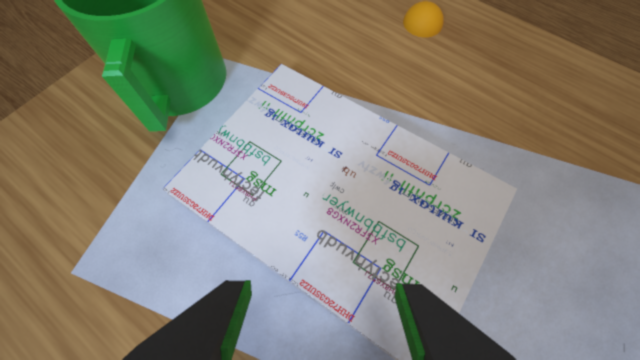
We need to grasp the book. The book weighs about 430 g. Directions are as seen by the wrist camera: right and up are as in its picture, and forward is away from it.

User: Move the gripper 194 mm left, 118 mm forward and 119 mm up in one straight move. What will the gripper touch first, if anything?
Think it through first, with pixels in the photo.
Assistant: Path of the gripper's tip: [323, 288] to [62, 77]
Height above the table: 86 mm to 30 mm
After 187 mm, a finger hits the mug at [147, 107].
Answer: The mug

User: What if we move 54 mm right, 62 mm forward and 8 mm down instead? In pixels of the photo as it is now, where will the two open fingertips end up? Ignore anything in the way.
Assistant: [367, 266] and [464, 268]

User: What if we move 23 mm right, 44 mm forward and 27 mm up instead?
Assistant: [312, 208] and [419, 210]

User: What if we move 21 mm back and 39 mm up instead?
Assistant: [238, 189] and [409, 192]

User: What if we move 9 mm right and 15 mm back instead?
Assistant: [268, 300] and [430, 304]

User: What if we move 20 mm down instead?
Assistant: [251, 339] and [394, 342]

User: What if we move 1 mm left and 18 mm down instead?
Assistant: [250, 332] and [393, 335]
